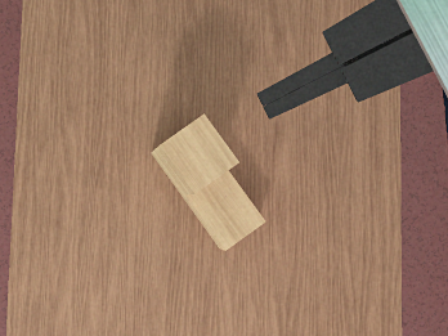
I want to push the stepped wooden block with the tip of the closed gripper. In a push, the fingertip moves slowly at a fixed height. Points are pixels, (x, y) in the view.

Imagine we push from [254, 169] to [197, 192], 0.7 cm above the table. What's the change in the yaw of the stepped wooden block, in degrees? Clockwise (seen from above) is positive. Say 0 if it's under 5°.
36
